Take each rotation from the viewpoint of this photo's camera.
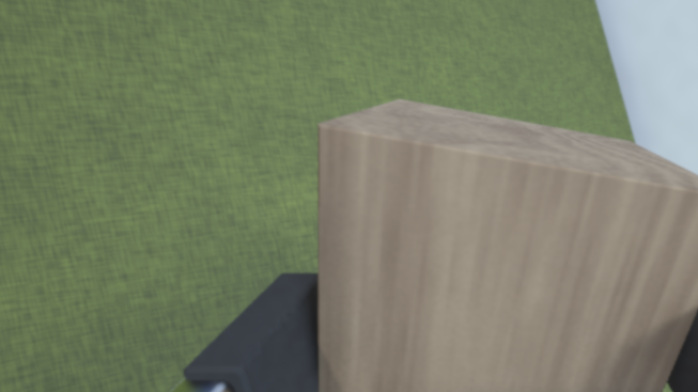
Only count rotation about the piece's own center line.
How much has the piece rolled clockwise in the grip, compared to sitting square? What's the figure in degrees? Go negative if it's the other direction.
9.7
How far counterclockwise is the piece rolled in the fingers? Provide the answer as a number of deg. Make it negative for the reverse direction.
-9.7
